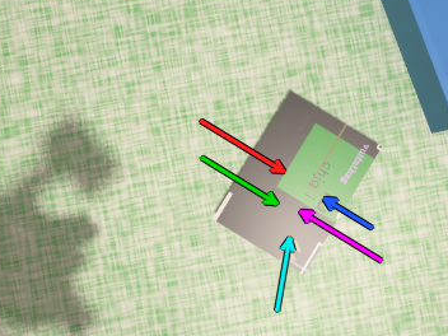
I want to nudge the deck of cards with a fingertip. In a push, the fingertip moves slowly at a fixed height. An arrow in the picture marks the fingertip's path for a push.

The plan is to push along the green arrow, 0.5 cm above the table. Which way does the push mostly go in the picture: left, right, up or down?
right

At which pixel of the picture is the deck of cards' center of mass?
(297, 182)

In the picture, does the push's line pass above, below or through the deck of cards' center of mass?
Below it

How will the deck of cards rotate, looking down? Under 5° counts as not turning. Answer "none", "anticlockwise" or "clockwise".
anticlockwise
